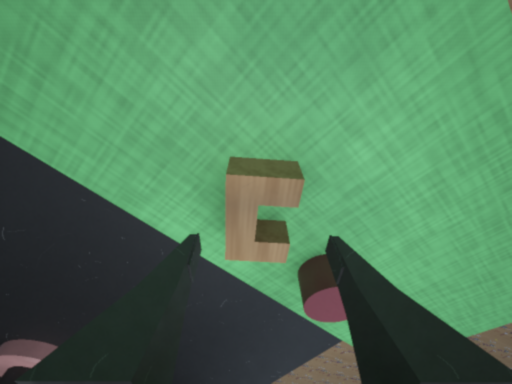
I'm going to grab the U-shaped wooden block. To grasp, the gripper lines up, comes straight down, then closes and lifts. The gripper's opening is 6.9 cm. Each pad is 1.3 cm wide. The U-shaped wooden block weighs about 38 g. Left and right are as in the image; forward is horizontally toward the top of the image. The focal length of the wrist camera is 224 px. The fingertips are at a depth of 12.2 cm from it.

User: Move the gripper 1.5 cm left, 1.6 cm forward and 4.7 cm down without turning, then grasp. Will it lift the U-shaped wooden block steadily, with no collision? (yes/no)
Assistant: no

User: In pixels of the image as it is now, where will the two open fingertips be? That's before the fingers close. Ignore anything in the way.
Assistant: [189, 173] and [291, 175]
